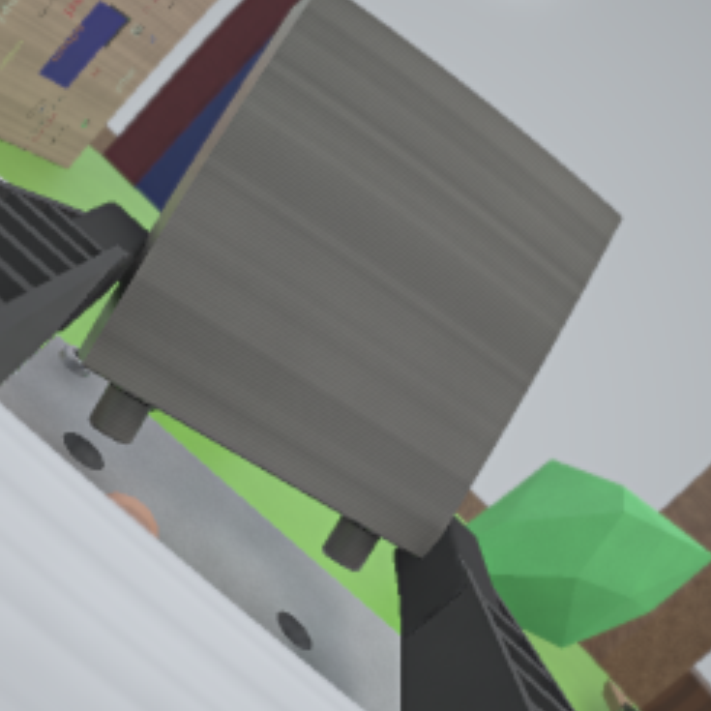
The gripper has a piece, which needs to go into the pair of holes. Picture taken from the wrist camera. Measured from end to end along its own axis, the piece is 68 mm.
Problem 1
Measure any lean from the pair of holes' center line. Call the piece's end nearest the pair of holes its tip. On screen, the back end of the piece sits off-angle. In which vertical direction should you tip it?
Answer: Down

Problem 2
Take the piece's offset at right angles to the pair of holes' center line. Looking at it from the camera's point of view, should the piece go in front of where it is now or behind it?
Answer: front

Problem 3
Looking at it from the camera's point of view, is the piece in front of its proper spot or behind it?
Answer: behind

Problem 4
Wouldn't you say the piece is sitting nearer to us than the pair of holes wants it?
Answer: No

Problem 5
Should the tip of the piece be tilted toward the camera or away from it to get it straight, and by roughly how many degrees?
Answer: Away from the camera, 14.3°

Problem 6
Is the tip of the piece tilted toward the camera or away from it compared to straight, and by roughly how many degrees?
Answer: Toward the camera, 14.3°

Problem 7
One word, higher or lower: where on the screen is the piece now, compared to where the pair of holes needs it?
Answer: higher

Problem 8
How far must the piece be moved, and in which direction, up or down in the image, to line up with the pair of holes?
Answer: 1 mm down
